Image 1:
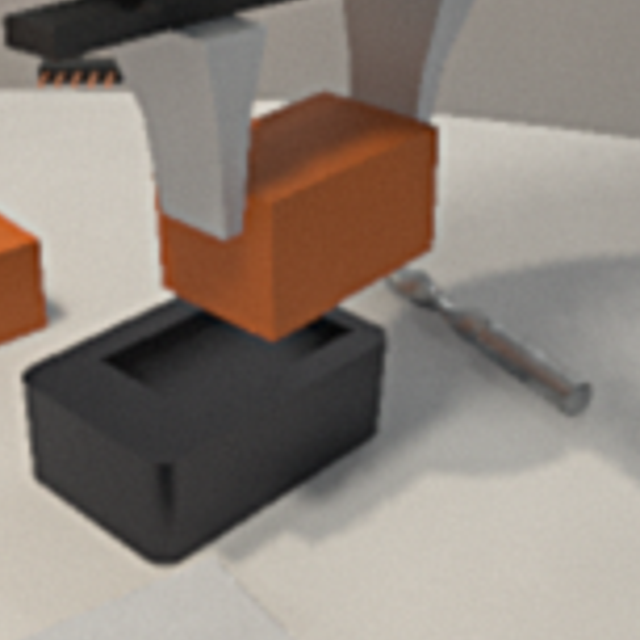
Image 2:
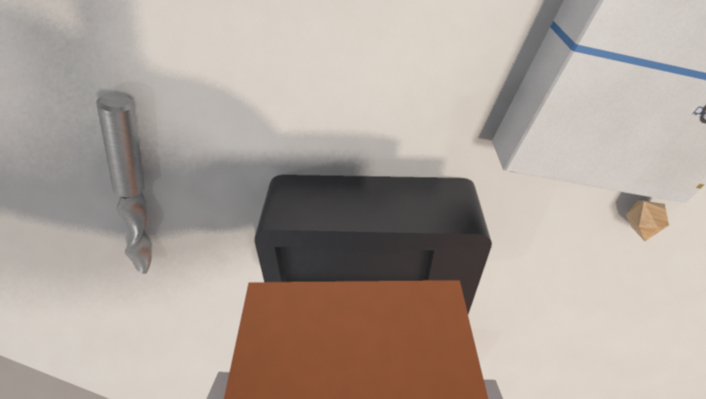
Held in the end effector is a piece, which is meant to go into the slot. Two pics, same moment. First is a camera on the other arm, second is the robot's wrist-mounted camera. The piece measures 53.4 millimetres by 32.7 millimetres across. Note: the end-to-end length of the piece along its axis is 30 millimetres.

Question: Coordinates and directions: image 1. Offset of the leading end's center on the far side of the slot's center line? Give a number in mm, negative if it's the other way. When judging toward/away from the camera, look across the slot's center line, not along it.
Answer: -16
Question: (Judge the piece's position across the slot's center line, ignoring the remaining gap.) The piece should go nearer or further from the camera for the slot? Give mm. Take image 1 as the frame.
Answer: Further, 16 mm.
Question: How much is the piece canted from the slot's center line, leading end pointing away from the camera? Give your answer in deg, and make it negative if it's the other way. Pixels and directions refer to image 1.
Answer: 1
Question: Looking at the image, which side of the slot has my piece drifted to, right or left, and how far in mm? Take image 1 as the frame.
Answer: Right, 16 mm
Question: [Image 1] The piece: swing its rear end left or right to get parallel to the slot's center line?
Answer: Right
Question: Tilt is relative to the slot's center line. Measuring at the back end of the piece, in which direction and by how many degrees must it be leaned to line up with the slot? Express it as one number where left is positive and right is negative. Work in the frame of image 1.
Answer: -2°
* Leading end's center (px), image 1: (301, 267)
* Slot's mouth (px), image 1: (229, 344)
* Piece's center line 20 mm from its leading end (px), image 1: (301, 184)
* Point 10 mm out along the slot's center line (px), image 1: (230, 308)
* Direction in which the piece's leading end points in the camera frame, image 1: [0.06, 0.78, 0.62]
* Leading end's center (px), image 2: (354, 315)
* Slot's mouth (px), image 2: (354, 278)
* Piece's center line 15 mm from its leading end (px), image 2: (354, 368)
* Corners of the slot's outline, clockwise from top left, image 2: (274, 246), (434, 250), (423, 306), (285, 303)
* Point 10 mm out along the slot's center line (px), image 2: (353, 301)
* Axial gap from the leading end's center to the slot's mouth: 30 mm
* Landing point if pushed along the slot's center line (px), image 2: (356, 237)
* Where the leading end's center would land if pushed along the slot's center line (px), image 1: (296, 381)
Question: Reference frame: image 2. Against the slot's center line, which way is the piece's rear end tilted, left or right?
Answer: Right
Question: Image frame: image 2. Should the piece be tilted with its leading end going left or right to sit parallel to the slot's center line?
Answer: Right
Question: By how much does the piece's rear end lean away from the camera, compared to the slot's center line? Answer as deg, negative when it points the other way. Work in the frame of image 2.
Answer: 1
